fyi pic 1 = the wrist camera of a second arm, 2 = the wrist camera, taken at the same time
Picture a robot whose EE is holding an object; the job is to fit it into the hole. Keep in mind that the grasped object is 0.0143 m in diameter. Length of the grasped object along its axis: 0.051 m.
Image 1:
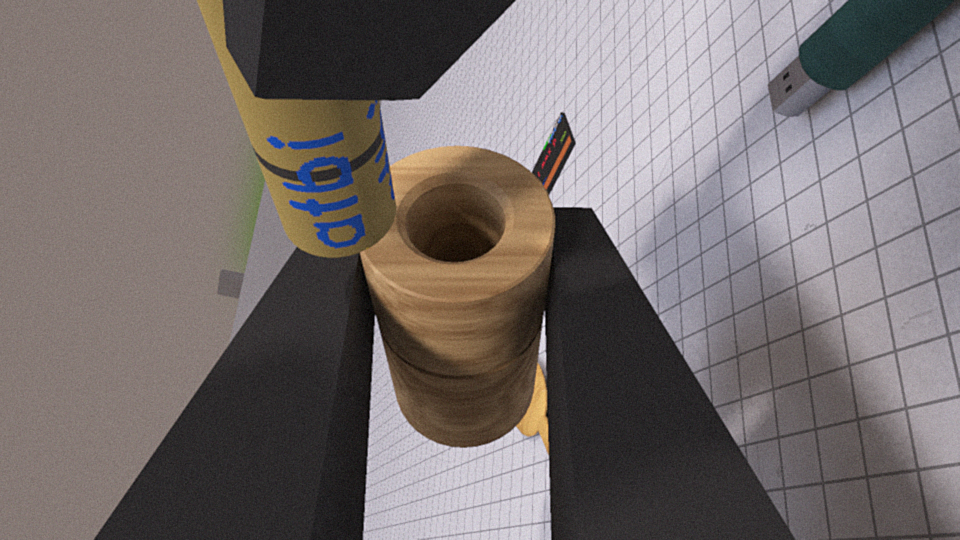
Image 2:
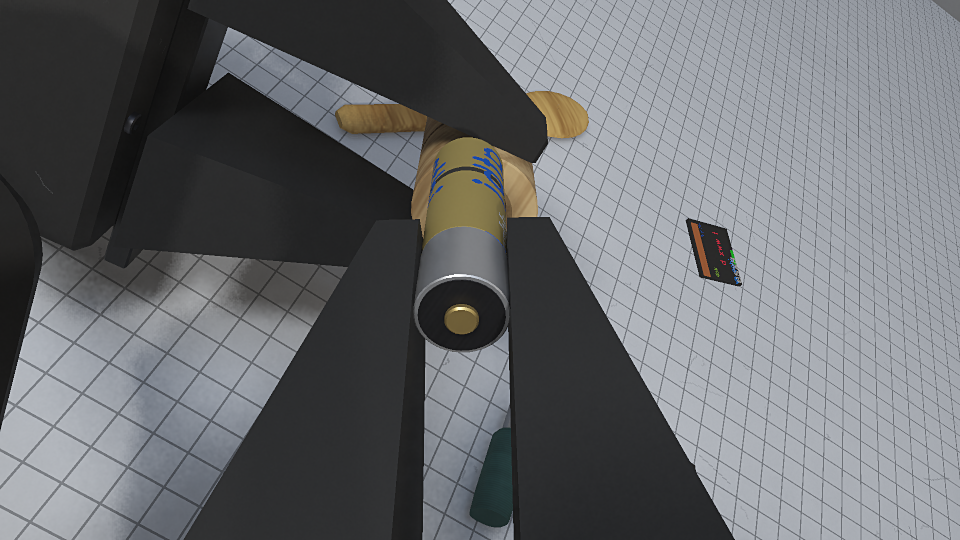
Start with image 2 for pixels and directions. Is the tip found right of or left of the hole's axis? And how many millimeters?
left, 1.7 mm
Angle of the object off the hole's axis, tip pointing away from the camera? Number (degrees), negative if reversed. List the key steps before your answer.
Tip at (468, 169)
50 mm back along its center line: (461, 316)
If it were straight, that would be at (461, 316)
The difference has a component of 0.0 px away from the camera
At about 5.48 px/mm, that's 0.0 / 5.48 = 0.0 mm
Its rear end leans asin(0.0 / 50) = 0° that way
=> 0
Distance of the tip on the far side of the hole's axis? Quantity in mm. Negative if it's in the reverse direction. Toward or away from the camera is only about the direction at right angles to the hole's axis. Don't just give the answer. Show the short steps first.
Image 2: tip at (468, 169), hole at (474, 212)
Image 1: tip at (340, 213), hole at (455, 216)
Let g be the gap along the axis, d the offset away from image 2's camera, and s the offset to the right in image 2
s ≈ -1.7 mm
In image 2 it looks -8.9 mm out along the axis: 0.48 g + 0.88 d + 0.01 s = -8.9
In image 1 it looks -14.5 mm across the axis (right is positive): 0.92 d - 0.38 s = -14.5
Solving: g = 11.7 mm, d = -16.5 mm
=> -16.5
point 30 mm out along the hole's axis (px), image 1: (445, 48)
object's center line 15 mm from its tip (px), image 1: (317, 126)
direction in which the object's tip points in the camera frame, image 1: [0.00, 0.57, 0.82]
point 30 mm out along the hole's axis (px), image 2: (472, 286)
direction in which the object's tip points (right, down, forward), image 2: [0.00, -0.54, 0.84]
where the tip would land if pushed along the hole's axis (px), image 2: (469, 146)
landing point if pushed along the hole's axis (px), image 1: (354, 265)
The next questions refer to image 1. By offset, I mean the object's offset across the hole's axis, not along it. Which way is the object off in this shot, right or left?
It's off to the left.
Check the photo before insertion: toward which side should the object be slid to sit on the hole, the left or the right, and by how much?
The right, 15.3 mm
